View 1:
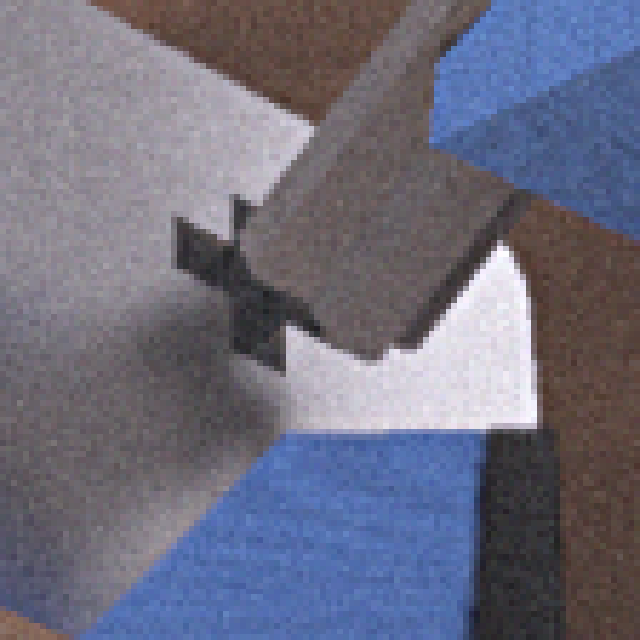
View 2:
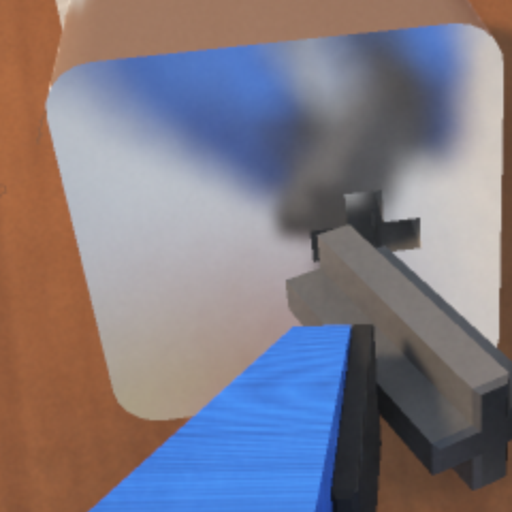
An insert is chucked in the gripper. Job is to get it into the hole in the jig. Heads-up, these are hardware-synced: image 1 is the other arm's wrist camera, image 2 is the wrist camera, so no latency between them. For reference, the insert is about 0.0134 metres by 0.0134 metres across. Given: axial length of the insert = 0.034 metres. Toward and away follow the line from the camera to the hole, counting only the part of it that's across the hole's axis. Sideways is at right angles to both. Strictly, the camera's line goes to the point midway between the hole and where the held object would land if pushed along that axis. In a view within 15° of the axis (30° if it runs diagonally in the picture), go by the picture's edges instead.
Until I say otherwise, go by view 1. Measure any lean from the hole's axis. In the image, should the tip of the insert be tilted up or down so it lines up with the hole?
up
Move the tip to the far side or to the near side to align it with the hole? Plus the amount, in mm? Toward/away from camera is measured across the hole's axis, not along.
3.3 mm to the far side
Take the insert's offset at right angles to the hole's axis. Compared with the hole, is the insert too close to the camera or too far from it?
Too close
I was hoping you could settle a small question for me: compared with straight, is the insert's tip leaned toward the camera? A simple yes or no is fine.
Yes
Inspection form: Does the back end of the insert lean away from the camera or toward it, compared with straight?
The back end leans 16° away from the camera.
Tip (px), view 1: [321, 300]
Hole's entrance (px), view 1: [258, 283]
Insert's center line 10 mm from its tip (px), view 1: [413, 182]
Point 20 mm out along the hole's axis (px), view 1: [456, 116]
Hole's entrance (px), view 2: [366, 239]
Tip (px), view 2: [335, 274]
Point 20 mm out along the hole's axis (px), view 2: [394, 336]
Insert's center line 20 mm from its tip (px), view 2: [421, 362]
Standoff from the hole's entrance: 5.3 mm
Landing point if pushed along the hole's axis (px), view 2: [329, 250]
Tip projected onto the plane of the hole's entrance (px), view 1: [270, 343]
